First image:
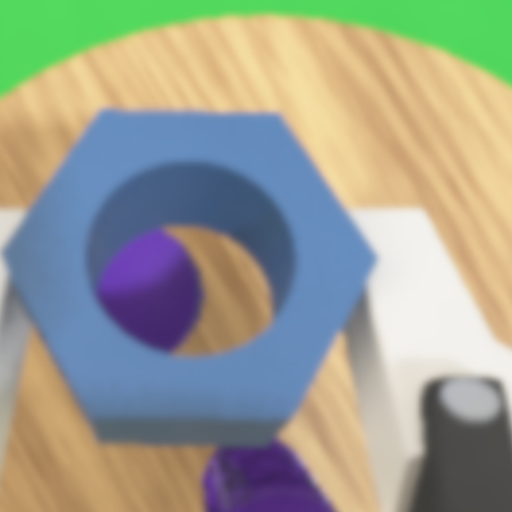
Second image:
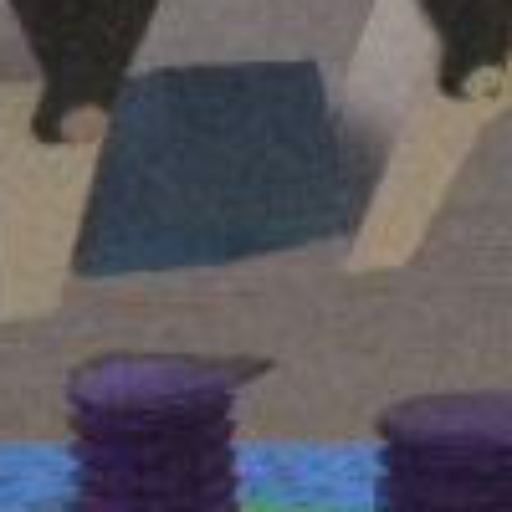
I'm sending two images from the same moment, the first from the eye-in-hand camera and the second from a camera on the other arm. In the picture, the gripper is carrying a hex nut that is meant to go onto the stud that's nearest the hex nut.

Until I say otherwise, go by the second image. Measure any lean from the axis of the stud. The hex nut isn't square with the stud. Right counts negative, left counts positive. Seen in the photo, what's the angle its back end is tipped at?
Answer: 5°
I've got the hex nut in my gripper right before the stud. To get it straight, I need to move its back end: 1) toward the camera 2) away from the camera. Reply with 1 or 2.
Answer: 1
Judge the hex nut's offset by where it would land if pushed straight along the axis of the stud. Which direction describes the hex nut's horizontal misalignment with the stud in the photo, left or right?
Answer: Right
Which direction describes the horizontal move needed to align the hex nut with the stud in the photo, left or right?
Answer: Left
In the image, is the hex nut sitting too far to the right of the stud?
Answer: Yes
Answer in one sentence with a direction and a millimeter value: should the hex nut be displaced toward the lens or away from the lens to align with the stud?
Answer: It should be displaced 1 mm toward the lens.
